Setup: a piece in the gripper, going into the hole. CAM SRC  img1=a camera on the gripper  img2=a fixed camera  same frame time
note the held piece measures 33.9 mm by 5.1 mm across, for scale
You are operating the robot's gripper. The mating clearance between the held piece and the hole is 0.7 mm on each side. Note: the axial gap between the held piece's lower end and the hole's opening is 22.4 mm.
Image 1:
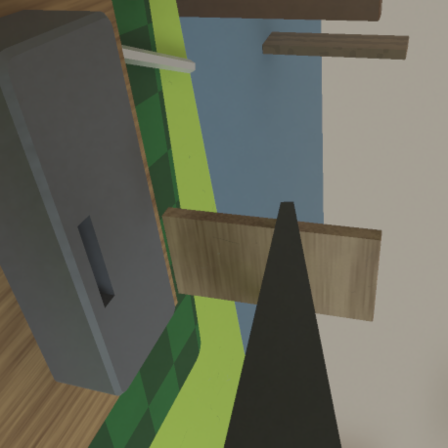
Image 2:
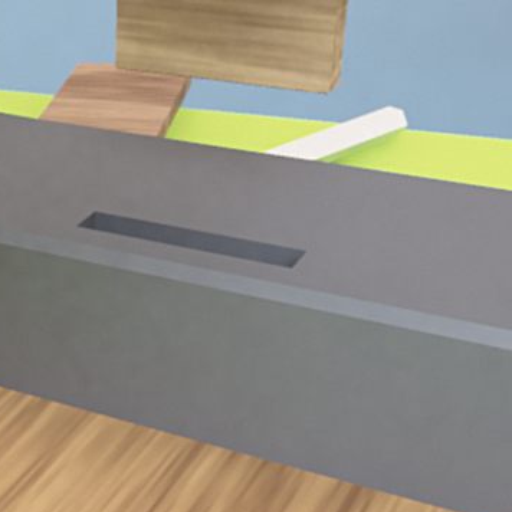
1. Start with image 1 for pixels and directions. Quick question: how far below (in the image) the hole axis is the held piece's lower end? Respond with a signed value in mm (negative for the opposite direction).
-8
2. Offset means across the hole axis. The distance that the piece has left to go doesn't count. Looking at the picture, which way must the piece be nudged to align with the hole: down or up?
Down
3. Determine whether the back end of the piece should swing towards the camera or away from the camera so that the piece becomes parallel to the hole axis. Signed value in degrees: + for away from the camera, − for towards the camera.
-1
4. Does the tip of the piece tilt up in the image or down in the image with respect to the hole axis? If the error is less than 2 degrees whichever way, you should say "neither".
neither
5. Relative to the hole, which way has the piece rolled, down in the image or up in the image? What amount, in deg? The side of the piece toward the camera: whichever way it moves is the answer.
0 degrees
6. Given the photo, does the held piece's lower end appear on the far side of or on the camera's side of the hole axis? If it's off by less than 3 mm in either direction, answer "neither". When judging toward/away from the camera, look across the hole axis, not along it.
far side
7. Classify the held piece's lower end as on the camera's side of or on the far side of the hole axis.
far side
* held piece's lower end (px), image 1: (173, 252)
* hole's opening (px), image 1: (97, 263)
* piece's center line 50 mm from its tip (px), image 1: (317, 270)
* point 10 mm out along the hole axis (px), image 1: (123, 267)
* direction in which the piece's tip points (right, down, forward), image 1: [-0.97, -0.10, 0.22]
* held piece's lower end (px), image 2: (223, 76)
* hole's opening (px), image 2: (187, 238)
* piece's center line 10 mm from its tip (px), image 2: (227, 11)
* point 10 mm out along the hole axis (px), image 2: (190, 178)
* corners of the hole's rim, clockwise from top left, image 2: (76, 226), (94, 211), (307, 251), (291, 268)
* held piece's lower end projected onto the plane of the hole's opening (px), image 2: (217, 211)
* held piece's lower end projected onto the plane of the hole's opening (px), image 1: (115, 243)
